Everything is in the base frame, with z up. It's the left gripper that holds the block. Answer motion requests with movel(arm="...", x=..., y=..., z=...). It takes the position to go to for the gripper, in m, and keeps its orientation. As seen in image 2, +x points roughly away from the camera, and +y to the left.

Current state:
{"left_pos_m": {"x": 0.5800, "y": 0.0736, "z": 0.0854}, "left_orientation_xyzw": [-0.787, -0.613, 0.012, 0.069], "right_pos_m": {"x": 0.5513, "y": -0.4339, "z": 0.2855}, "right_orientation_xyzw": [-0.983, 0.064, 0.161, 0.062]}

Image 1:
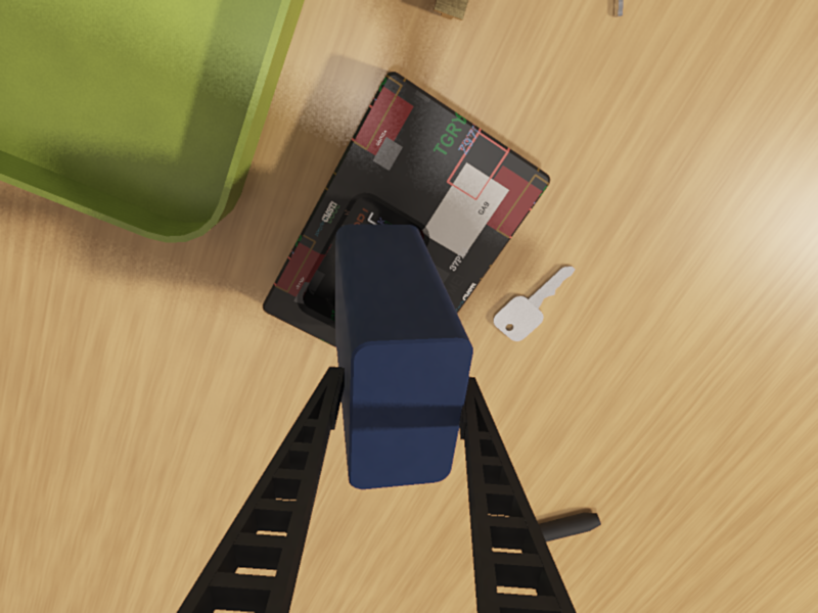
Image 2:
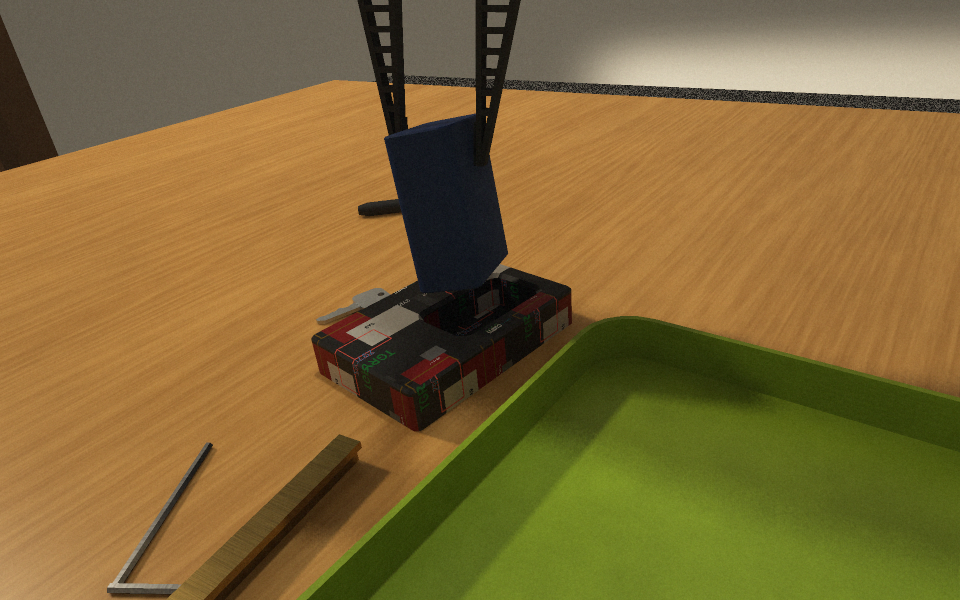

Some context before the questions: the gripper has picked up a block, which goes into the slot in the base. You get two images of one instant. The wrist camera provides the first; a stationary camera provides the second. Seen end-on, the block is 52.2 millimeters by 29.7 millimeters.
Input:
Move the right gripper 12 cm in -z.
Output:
movel(arm="right", x=0.5513, y=-0.4339, z=0.1655)

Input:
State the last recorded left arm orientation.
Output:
[-0.787, -0.613, 0.012, 0.069]

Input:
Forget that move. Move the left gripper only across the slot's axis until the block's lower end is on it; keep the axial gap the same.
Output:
movel(arm="left", x=0.5768, y=0.0683, z=0.0854)
